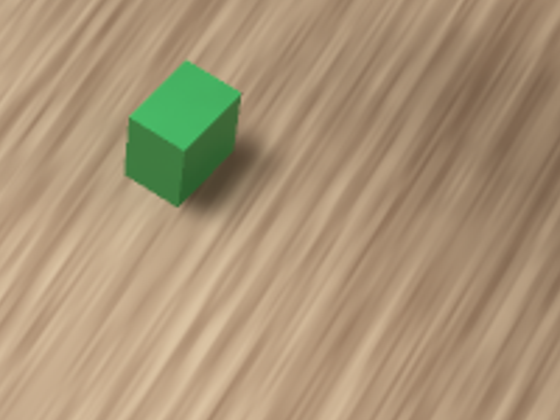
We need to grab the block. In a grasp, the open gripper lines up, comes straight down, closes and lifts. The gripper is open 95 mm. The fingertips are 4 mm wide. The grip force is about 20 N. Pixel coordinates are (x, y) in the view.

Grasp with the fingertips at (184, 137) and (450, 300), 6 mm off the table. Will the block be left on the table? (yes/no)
yes
